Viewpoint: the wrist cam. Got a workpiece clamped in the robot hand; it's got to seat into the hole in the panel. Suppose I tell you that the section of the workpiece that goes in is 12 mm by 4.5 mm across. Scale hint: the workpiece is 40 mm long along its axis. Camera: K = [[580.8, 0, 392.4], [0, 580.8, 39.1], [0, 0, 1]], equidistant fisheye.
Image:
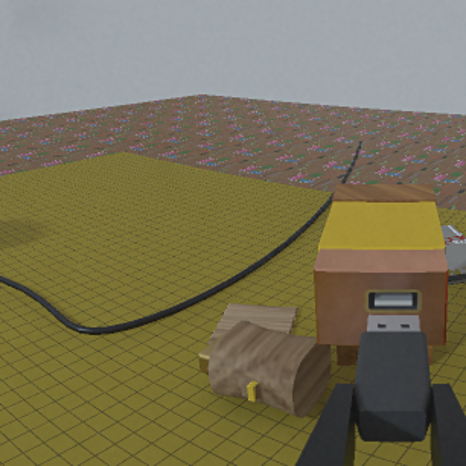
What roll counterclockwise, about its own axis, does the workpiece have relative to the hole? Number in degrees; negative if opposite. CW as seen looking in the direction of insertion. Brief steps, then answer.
Across its tip, its midline runs from [368, 322] to [418, 322]
Matched to the hole, that would run from [368, 322] to [418, 322]
So it's rolled about 0°
Answer: 0
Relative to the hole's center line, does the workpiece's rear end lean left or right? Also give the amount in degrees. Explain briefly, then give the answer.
Tip at [393, 322]
30 mm back along its center line: [392, 394]
If it were straight, that would be at [393, 394]
The difference has a component of 0.8 px left
At about 5.21 px/mm, that's 0.8 / 5.21 = 0.2 mm
Its rear end leans asin(0.2 / 30) = 0° that way
Answer: 0 deg
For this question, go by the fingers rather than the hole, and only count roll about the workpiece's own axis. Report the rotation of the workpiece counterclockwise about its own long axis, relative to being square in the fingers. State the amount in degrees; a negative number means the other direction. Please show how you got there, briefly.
Across its tip, its midline runs from [368, 322] to [418, 322]
Square in the fingers, that would run from [368, 322] to [418, 322]
So it's rolled about 0°
Answer: 0
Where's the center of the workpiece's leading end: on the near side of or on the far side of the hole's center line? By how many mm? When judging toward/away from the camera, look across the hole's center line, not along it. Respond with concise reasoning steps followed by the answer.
Tip at [393, 322], hole at [393, 301]
Gap along the axis ≈ 11.0 mm
Pushed straight in, it lands at [393, 302]
Its miss has a component of 0.9 px to the far side
Scale that way ≈ 3.36 px/mm
Offset = 0.9 / 3.36 = 0.3 mm
Answer: Far side, 0.3 mm
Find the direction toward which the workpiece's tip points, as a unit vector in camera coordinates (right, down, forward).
[0.01, -0.02, 1.00]
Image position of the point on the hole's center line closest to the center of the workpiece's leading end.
[393, 321]
